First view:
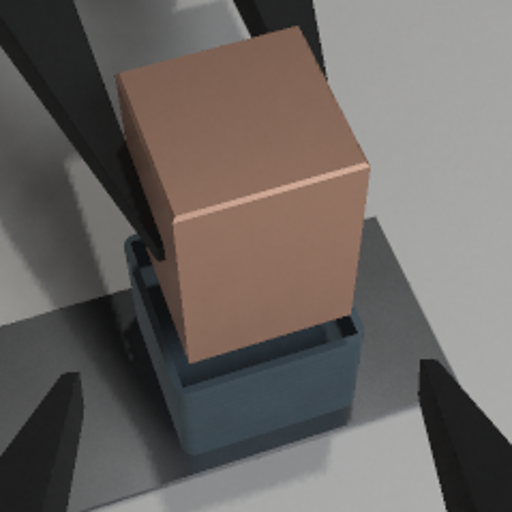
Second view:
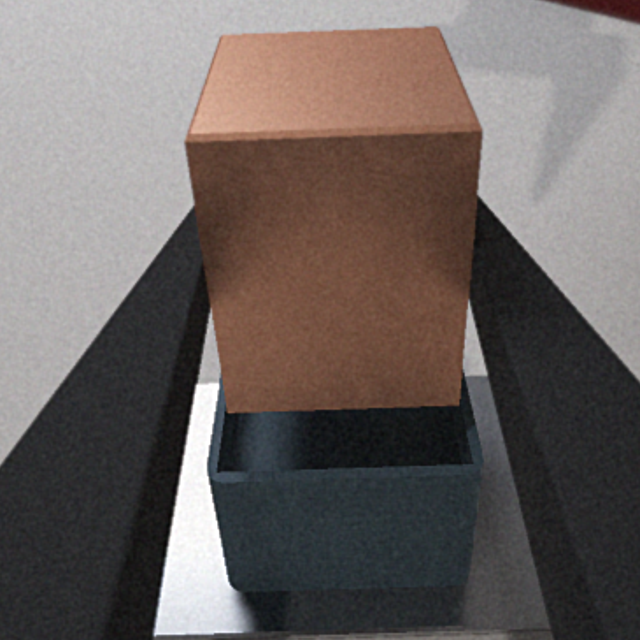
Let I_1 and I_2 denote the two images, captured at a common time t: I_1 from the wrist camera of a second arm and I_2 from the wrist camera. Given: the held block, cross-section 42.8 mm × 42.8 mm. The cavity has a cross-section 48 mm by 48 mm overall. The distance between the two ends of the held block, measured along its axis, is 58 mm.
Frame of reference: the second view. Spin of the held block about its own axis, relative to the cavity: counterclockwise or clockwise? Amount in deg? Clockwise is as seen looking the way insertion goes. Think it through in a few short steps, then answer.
Across its leading end, its midline runs from (243,334) to (437,327)
Matched to the cavity, that would run from (243,334) to (437,327)
So it's rolled about 0°
=> 0 degrees
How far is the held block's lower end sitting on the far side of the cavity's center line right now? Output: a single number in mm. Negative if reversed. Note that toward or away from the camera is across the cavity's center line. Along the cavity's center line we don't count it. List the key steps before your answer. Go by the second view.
The second view: leading end at (340,331), cavity at (341,371)
The first view: leading end at (243,273), cavity at (241,286)
Let g be the gap along the axis, d the offset away from the second view's camera, and s the offset to the right in the second view
s ≈ 0.1 mm
In the second view it looks 8.3 mm out along the axis: 0.69 g + 0.72 d = 8.3
In the first view it looks 3.4 mm out along the axis: 0.55 g - 0.79 d - 0.25 s = 3.4
Solving: g = 9.6 mm, d = 2.3 mm
=> +2.3
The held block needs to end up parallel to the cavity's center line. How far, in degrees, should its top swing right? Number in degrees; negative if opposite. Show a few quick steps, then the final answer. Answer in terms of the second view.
Leading end at (340,331)
50 mm back along its center line: (332,117)
If it were straight, that would be at (332,117)
The difference has a component of 0.0 px left
At about 5.74 px/mm, that's 0.0 / 5.74 = 0.0 mm
Its top leans asin(0.0 / 50) = 0° that way
=> 0
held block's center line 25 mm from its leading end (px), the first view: (241,213)
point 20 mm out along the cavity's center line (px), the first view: (239,242)
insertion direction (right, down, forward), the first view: [0.02, 0.48, 0.88]
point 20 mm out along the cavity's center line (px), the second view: (338,300)
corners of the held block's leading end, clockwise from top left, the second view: (251,272), (425,266), (453,404), (233,412)
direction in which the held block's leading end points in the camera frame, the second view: [0.04, 0.85, 0.52]
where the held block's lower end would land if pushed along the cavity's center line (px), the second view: (341,363)
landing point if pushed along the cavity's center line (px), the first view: (243,293)
